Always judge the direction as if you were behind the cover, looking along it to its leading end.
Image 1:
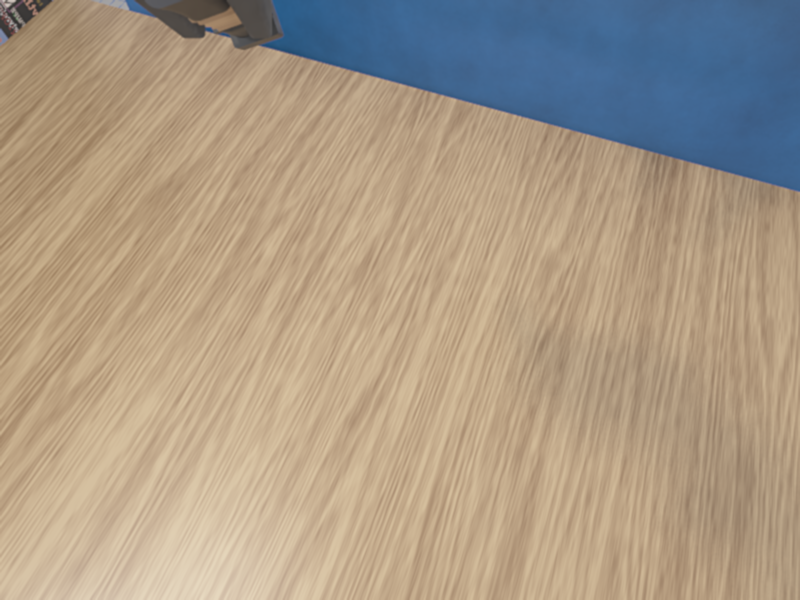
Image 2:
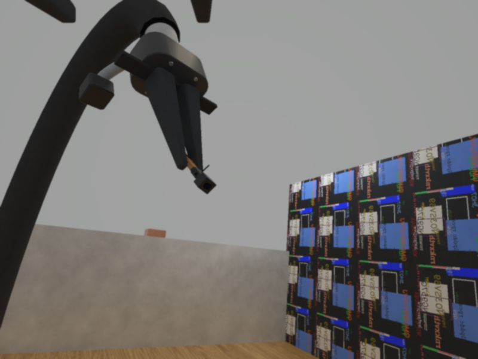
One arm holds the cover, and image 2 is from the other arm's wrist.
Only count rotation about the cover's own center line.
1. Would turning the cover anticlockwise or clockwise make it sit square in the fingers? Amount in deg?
Clockwise, 17 degrees
